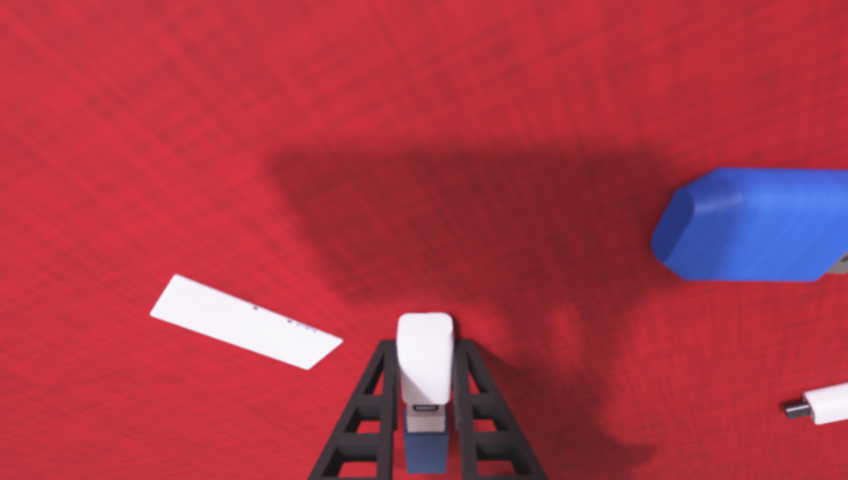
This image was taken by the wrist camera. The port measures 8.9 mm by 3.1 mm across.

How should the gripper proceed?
It's lined up and straight, so guide it straight in.
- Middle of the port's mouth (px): [425, 406]
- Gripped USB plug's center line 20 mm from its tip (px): [425, 373]
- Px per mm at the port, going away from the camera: 2.9
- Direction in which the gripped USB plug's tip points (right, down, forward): [0.01, 0.70, 0.71]
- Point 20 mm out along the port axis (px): [425, 377]
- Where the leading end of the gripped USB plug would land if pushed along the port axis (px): [426, 406]
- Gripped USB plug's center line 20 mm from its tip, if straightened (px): [425, 373]
